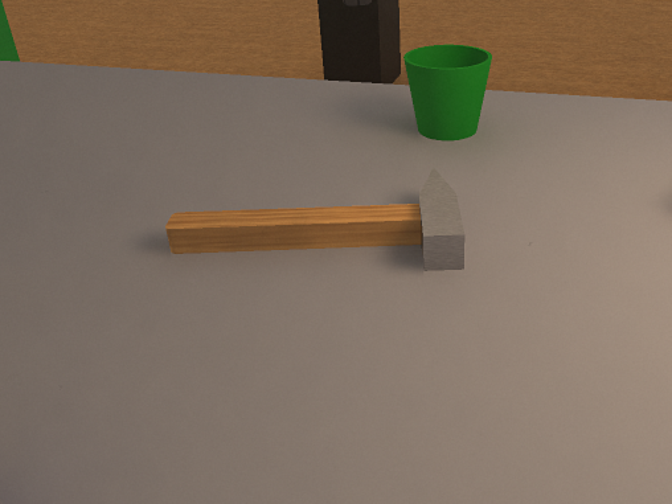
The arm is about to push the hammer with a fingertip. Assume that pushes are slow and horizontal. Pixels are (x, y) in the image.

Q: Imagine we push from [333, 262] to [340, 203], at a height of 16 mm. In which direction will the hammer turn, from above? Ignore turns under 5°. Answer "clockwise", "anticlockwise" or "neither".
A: clockwise
